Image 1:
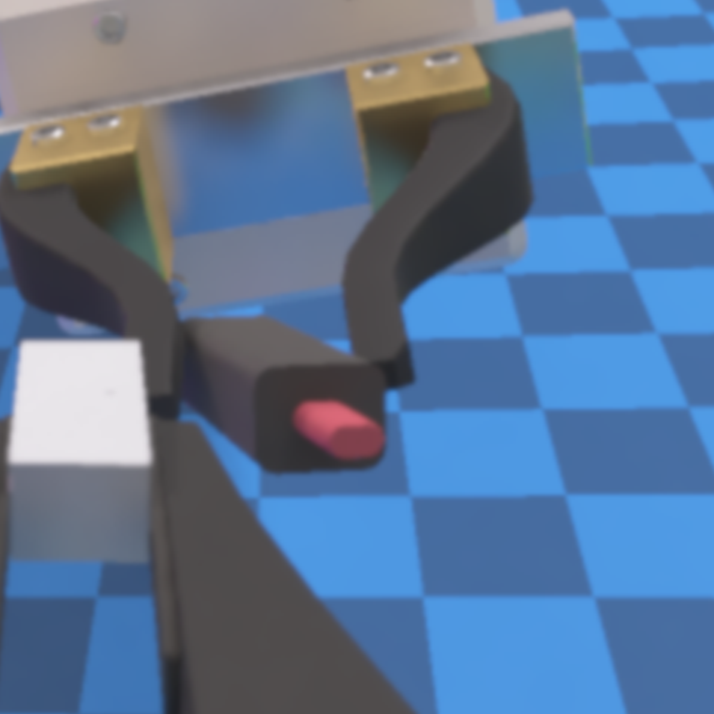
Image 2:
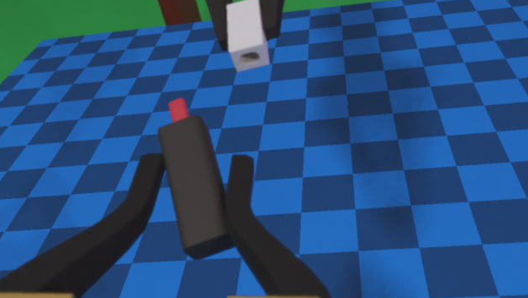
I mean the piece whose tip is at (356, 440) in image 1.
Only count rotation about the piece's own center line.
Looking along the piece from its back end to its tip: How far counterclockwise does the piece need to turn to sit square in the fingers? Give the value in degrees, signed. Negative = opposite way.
-10
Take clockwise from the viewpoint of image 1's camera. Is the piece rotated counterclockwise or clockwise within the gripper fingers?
clockwise
